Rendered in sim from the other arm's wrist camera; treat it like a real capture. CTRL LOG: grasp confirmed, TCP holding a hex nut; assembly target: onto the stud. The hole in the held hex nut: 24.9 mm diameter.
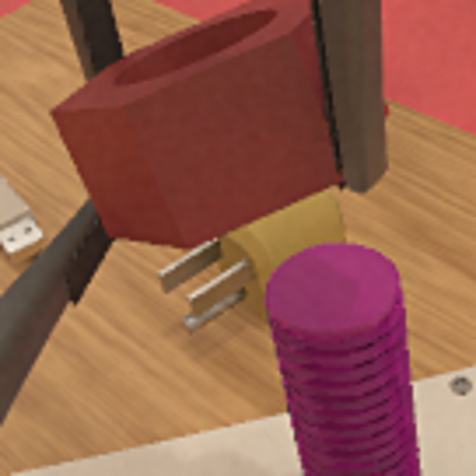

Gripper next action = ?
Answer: Tilt the hex nut's tail end 13 degrees right and 18 degrees to the near side, pivoting on its leading end. Shift the hex nut 9.6 mm right and 7.6 mm to the far side. Then slide it straight on.
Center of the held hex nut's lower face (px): x=250, y=175
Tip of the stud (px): x=332, y=284
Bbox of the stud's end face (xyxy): [268, 242, 396, 331]
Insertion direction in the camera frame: [0.03, 0.78, 0.62]
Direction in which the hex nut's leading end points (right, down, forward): [0.32, 0.87, 0.38]
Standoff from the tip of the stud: 30.5 mm
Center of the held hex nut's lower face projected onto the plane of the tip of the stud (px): x=280, y=326
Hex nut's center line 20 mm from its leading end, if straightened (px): x=228, y=55
